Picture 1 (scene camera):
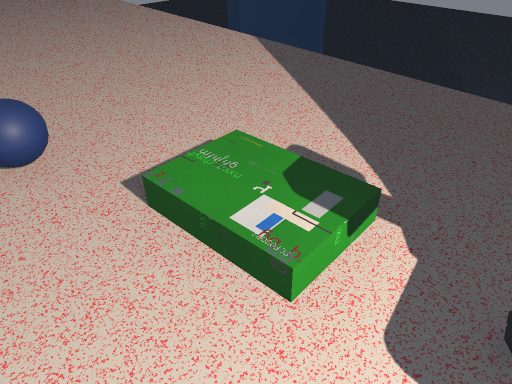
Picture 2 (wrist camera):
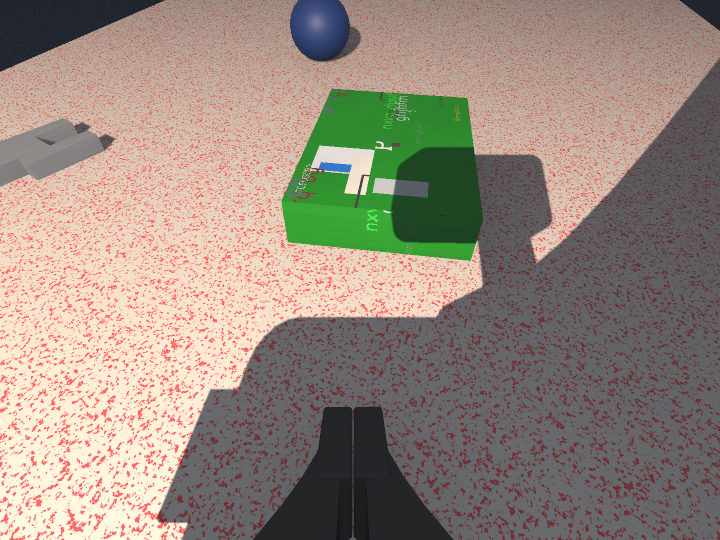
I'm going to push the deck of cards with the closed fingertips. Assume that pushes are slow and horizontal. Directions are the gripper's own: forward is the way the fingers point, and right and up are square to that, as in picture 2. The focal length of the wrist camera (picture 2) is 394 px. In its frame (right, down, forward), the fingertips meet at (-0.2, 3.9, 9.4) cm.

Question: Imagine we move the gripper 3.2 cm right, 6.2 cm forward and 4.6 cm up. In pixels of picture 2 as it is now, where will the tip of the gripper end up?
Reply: (437, 224)

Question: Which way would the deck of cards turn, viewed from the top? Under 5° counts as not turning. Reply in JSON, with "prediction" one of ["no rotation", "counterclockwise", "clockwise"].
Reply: {"prediction": "counterclockwise"}
